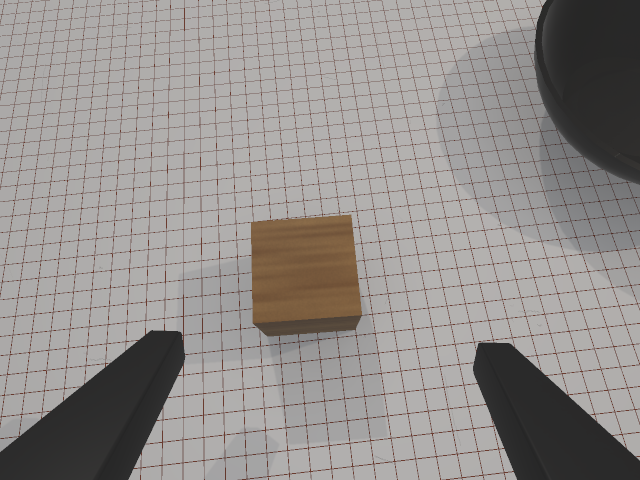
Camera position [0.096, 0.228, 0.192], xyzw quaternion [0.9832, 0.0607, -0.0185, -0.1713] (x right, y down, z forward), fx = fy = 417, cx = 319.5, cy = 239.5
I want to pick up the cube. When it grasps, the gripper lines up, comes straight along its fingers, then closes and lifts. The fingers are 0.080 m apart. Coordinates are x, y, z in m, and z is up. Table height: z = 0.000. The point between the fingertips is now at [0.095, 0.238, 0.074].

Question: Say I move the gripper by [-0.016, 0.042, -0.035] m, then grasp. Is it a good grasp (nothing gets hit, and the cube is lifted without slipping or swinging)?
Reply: Yes
